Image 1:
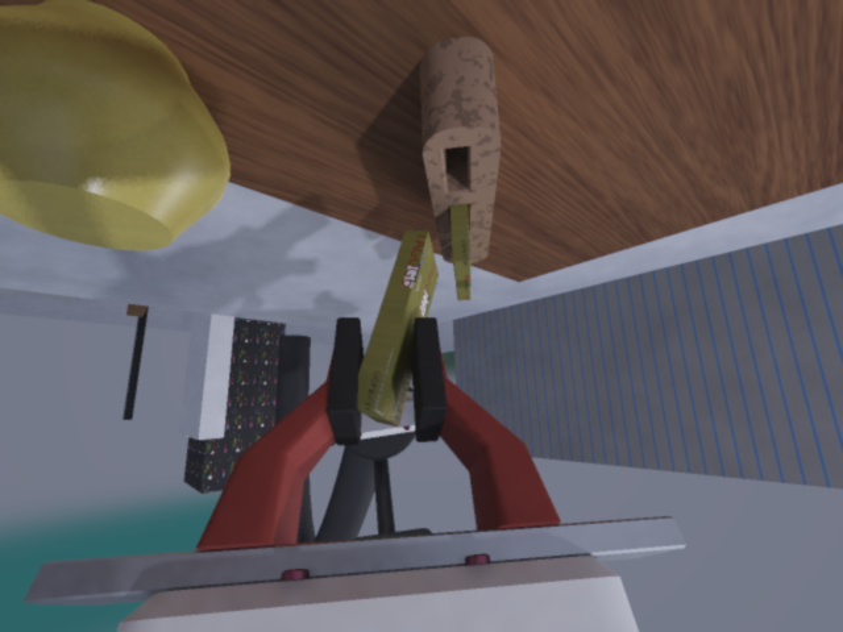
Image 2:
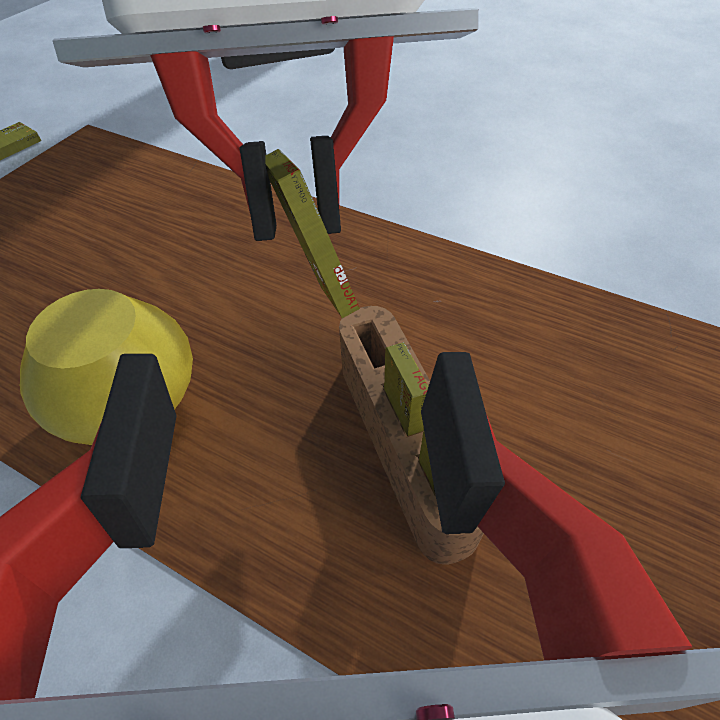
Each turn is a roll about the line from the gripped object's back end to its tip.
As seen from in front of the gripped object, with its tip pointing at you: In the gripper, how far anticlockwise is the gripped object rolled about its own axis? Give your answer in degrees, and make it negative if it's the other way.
-15.5
